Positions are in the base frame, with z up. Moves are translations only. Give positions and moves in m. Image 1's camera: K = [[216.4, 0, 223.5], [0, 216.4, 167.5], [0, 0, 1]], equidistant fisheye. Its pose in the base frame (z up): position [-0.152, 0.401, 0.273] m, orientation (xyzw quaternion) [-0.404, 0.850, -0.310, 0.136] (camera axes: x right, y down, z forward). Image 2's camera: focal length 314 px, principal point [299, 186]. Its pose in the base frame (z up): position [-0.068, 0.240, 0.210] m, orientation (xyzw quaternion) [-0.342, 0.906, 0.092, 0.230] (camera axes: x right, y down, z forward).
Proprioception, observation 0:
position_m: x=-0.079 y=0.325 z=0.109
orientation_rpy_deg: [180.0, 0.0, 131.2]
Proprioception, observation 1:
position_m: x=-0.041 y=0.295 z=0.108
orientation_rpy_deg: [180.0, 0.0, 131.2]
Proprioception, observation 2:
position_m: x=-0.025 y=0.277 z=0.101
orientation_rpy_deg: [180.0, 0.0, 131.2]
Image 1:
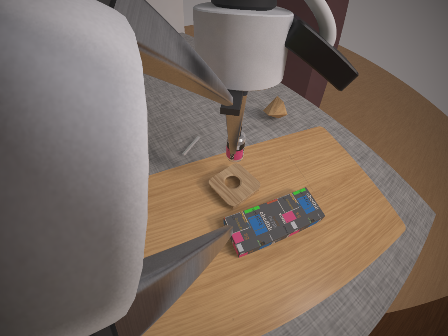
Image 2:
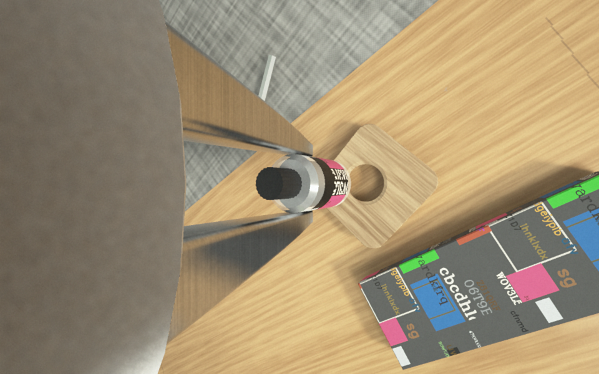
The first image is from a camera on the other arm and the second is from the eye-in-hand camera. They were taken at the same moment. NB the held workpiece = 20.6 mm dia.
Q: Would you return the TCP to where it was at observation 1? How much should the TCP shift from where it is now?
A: x=-0.016 y=0.018 z=0.007

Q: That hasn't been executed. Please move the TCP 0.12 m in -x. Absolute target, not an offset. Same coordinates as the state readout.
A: x=-0.145 y=0.277 z=0.101
